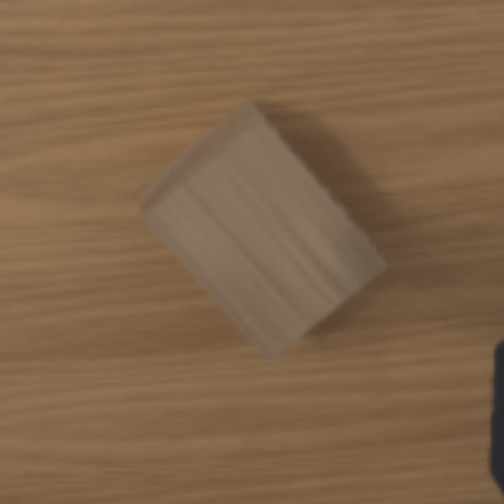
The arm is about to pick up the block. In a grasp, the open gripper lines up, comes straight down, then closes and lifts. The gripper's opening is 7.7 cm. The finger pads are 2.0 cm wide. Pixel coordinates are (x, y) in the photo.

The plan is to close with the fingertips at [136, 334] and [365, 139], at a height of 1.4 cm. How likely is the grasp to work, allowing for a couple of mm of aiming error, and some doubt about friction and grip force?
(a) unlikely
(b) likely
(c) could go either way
b
